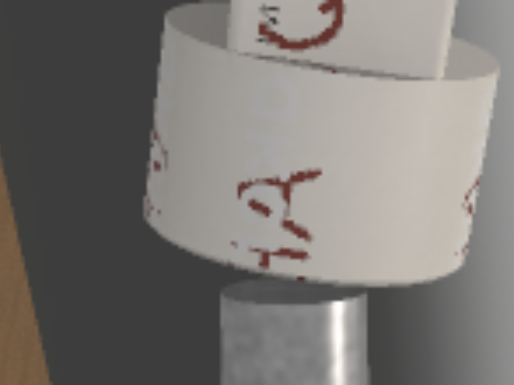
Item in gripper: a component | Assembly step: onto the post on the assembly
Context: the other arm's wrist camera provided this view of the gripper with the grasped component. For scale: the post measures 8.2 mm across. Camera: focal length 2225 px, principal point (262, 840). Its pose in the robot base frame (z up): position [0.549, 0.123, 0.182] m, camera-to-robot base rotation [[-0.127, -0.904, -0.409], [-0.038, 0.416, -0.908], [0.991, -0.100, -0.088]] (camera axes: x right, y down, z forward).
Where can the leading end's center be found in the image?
(304, 237)
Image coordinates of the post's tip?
(293, 290)
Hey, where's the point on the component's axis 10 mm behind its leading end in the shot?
(330, 58)
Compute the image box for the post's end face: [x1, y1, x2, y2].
[220, 276, 367, 305]
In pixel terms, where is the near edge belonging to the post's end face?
(293, 304)
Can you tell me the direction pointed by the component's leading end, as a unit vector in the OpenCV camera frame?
[-0.13, 0.86, 0.50]
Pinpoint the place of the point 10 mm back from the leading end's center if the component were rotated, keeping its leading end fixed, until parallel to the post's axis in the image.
(302, 53)
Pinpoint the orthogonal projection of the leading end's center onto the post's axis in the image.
(293, 257)
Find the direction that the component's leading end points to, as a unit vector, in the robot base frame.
[-0.96, -0.09, -0.26]
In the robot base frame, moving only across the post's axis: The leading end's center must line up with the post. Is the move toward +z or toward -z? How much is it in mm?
0 mm
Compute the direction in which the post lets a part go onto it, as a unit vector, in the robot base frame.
[-0.99, 0.00, -0.11]
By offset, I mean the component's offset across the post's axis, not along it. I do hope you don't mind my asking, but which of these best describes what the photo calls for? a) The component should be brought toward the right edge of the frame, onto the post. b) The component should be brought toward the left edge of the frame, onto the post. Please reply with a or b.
b
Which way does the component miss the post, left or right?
right
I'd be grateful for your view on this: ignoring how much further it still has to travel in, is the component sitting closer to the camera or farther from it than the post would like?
farther
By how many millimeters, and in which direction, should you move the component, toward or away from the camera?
7 mm toward the camera
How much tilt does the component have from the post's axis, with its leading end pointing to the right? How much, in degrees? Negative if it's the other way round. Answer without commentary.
-9.0
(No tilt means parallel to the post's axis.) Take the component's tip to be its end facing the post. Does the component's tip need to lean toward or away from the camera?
It needs to lean toward the camera.
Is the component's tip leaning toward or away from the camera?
It's leaning away from the camera.
